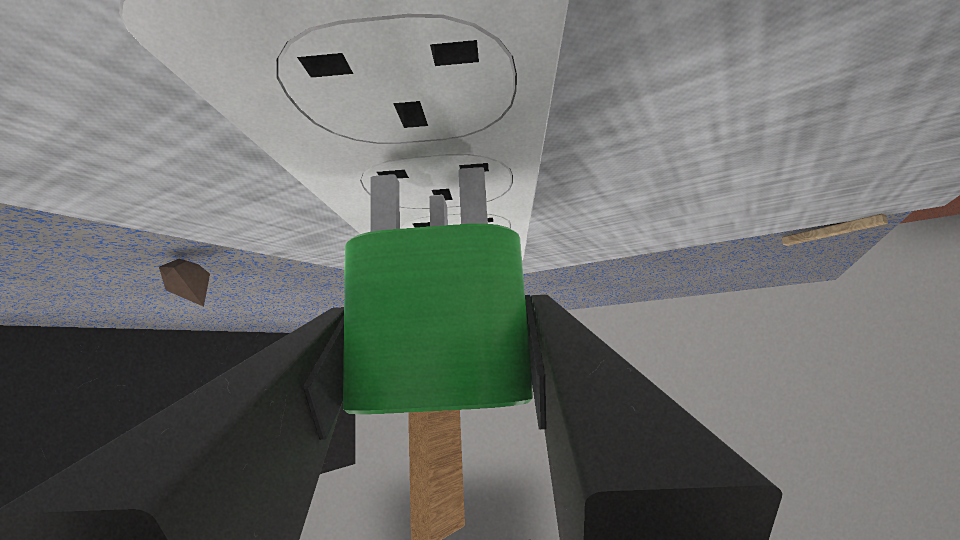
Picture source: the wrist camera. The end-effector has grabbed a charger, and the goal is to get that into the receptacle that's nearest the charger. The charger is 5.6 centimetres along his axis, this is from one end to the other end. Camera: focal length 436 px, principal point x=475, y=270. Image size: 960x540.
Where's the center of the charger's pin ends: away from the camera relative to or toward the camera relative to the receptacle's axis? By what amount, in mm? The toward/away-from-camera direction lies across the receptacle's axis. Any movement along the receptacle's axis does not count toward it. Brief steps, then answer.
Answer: Leading end at x=434, y=189, receptacle at x=438, y=185
Gap along the axis ≈ 3.9 mm
Pushed straight in, it lands at x=433, y=176
Its miss has a component of 9.4 px toward the camera
Scale that way ≈ 1.45 px/mm
Offset = 9.4 / 1.45 = 6.5 mm
Final answer: Toward, 6.5 mm
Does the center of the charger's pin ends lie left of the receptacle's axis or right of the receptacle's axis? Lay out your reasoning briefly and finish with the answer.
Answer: Leading end at x=434, y=189, receptacle at x=438, y=185
Gap along the axis ≈ 3.9 mm
Pushed straight in, it lands at x=433, y=176
Its miss has a component of 4.6 px left
Scale that way ≈ 3.56 px/mm
Offset = 4.6 / 3.56 = 1.3 mm
Final answer: Left
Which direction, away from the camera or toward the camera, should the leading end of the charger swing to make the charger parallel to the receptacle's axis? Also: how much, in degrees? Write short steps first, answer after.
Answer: If it were straight, the charger would be seen about 68° from end-on
It's seen about 66° from end-on
Its back end leans 68 - 66 = 2° toward the camera, so its leading end points away from the camera
Final answer: Toward, 2°
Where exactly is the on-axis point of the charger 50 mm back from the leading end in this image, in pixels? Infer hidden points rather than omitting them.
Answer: x=441, y=378
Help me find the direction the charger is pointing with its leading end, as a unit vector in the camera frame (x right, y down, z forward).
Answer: [-0.06, -0.97, 0.22]
